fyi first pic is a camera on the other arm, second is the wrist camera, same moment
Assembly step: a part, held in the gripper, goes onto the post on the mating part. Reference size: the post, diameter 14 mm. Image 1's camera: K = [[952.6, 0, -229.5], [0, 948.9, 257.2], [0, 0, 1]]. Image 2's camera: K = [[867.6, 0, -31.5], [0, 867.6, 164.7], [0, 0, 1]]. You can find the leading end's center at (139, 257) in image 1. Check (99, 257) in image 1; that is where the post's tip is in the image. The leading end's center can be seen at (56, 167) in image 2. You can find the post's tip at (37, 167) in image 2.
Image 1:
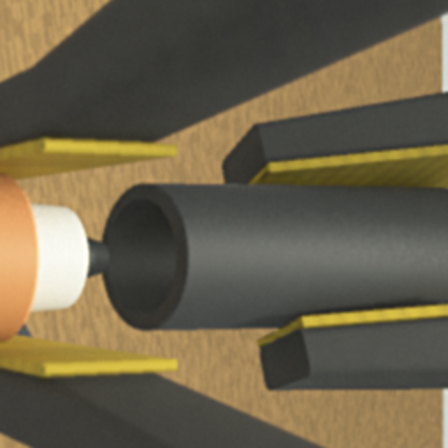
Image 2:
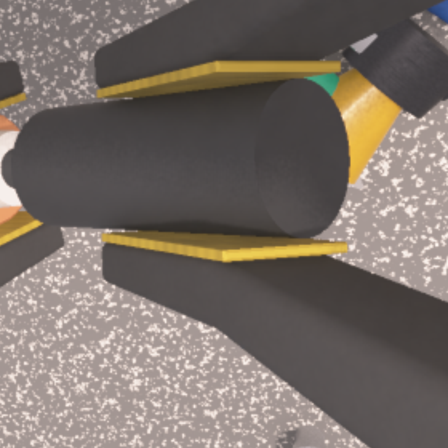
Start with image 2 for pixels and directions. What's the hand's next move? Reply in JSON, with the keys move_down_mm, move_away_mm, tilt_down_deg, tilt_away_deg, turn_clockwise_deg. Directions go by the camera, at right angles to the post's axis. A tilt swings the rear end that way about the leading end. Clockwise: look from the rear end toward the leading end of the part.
{"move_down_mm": 0.0, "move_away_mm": 0.4, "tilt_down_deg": 0, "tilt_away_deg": 0, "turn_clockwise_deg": 0}
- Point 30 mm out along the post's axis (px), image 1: (307, 257)
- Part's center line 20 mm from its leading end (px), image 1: (278, 256)
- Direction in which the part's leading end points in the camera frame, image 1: [-0.98, 0.00, -0.20]
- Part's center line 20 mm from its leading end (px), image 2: (151, 163)
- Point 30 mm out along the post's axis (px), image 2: (180, 162)
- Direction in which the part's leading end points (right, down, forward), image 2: [-0.58, 0.03, 0.82]
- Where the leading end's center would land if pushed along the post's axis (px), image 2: (35, 167)
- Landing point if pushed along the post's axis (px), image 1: (101, 257)

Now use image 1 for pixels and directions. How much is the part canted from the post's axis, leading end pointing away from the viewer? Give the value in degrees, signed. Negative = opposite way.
0.0
